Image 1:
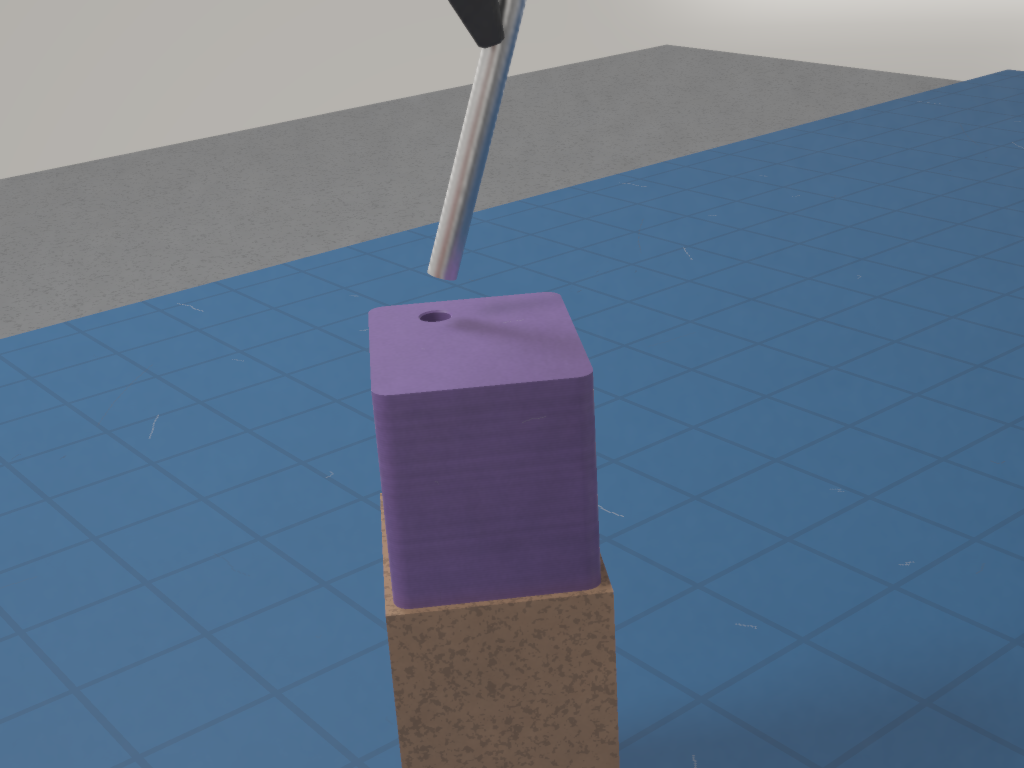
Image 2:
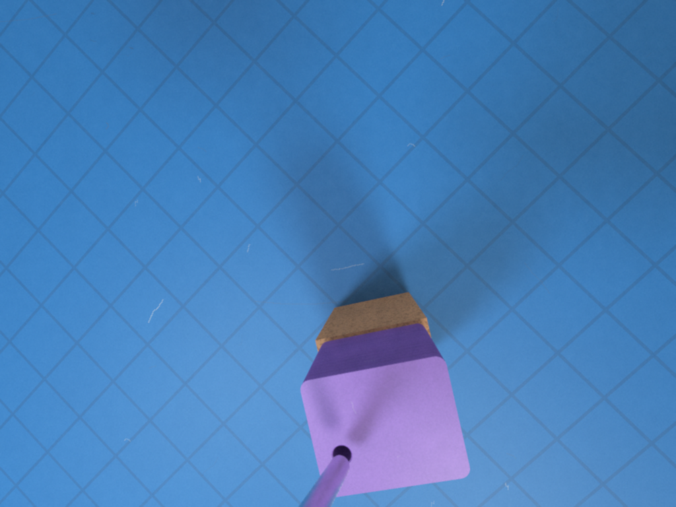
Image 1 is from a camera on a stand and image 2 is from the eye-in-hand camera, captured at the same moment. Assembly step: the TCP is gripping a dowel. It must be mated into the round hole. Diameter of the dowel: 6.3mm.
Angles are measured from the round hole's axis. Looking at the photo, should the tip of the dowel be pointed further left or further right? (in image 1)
It should be pointed further right.
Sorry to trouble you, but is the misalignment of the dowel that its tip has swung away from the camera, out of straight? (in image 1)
No
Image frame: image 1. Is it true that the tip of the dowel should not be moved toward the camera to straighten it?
Yes
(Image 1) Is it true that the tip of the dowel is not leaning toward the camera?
No
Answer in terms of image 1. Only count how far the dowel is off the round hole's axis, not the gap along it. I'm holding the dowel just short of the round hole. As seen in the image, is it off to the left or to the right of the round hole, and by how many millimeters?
To the right, 2.1 mm
